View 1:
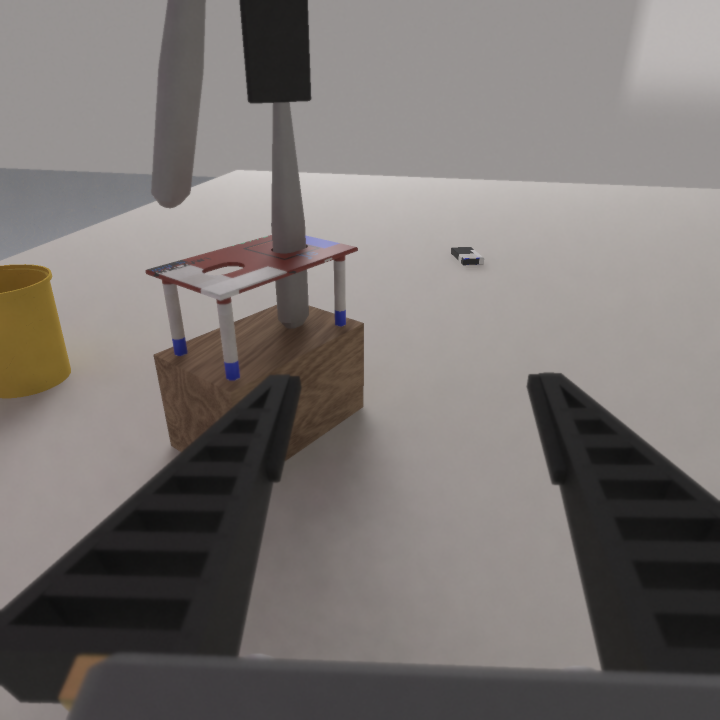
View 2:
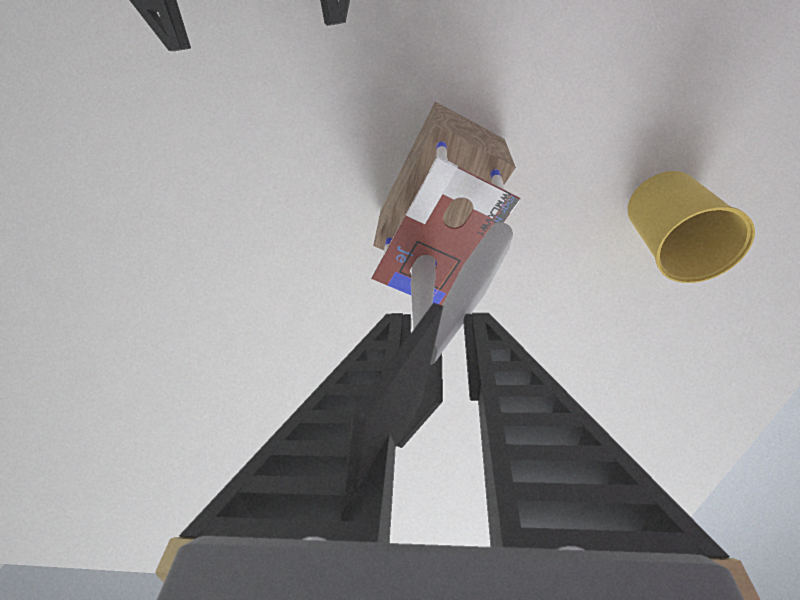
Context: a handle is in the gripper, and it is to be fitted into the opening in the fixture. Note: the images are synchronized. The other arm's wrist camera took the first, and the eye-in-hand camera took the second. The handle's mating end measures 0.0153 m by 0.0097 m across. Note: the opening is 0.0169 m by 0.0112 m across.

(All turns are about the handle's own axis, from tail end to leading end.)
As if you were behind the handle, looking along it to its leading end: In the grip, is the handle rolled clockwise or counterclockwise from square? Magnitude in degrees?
Clockwise, 12°
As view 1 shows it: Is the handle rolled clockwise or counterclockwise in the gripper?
Clockwise
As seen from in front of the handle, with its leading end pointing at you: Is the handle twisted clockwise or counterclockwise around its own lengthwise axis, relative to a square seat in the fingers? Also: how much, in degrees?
Counterclockwise, 12°
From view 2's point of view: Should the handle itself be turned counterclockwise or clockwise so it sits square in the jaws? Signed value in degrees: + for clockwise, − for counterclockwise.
-12
